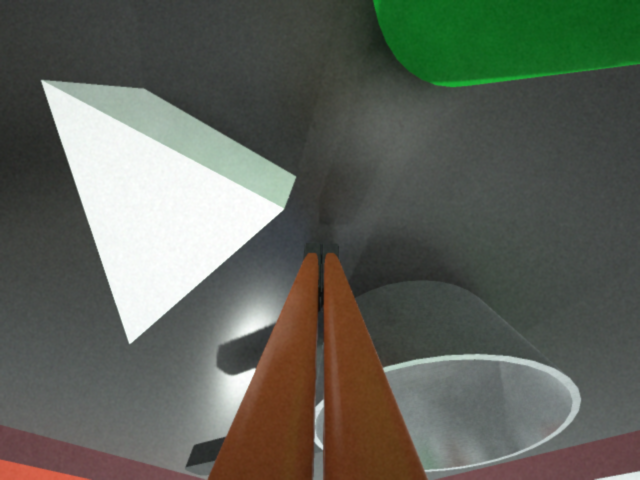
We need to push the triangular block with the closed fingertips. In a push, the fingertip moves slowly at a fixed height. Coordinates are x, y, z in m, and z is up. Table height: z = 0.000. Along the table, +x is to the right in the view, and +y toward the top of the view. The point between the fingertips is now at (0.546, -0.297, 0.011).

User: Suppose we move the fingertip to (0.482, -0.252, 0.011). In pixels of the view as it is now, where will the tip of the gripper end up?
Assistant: (175, 170)

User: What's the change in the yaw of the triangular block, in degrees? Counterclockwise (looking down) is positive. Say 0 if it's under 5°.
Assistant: 48
